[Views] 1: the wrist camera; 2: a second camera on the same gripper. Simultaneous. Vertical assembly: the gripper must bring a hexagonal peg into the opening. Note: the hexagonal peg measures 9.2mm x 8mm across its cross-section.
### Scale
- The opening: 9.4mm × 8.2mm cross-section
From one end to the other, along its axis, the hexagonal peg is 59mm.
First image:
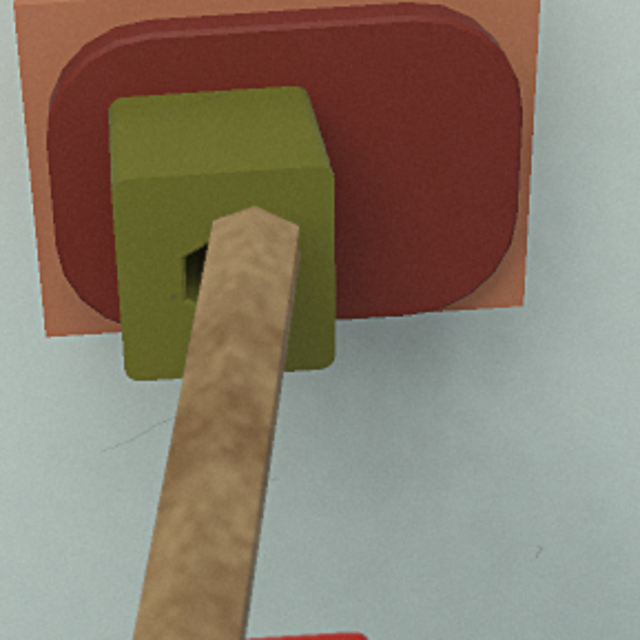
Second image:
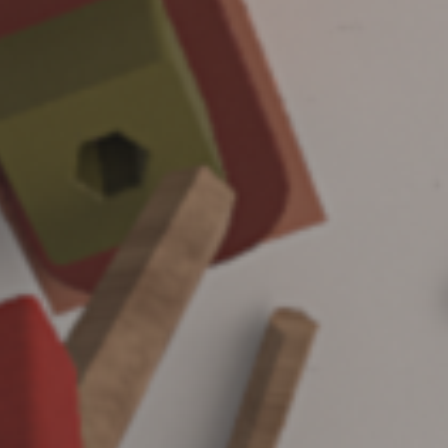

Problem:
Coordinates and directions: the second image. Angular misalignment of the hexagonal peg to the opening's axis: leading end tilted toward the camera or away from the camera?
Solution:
Away
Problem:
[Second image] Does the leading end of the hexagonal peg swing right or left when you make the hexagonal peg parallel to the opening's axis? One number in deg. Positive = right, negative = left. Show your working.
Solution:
Leading end at [196, 200]
30 mm back along its center line: [118, 342]
If it were straight, that would be at [238, 375]
The difference has a component of 111.6 px left
At about 10.59 px/mm, that's 111.6 / 10.59 = 10.5 mm
Its tail end leans asin(10.5 / 30) = 20° that way, so its leading end points right
Answer: -20
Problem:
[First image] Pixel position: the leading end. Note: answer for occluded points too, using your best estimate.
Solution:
[256, 240]
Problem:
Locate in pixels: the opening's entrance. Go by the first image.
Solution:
[226, 277]
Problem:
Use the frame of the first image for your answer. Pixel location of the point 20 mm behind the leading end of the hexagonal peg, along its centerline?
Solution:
[228, 408]
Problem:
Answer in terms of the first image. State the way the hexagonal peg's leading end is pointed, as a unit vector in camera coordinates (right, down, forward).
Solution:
[0.18, -0.72, 0.67]
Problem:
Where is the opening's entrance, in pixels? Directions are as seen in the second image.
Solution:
[110, 166]
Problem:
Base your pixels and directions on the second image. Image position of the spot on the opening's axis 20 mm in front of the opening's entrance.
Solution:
[125, 266]
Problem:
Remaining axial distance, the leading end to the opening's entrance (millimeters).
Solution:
9.0 mm
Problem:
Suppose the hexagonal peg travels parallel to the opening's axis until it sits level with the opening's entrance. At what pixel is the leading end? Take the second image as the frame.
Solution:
[186, 157]
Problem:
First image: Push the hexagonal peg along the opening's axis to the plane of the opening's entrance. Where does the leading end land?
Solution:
[248, 198]
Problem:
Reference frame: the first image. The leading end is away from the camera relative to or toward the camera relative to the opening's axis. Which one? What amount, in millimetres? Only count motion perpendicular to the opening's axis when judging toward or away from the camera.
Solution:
Toward, 8.3 mm
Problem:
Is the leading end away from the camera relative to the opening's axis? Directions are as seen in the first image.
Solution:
No
